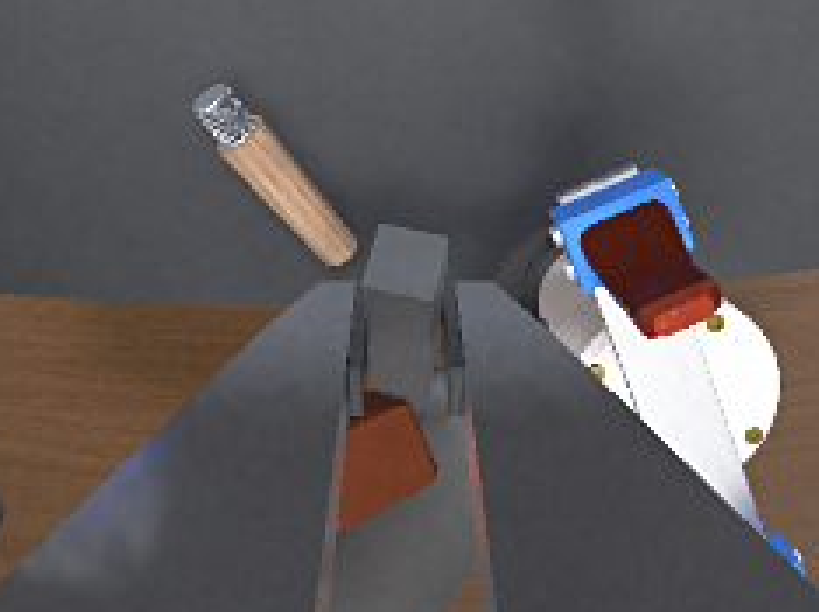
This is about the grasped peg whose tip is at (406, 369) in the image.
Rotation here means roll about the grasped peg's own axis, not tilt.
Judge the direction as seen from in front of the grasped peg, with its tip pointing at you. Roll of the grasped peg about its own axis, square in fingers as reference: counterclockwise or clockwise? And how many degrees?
counterclockwise, 14°

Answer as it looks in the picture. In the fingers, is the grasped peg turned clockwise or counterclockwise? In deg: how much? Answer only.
clockwise, 14°

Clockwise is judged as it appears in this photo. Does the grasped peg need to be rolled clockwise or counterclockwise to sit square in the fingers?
counterclockwise
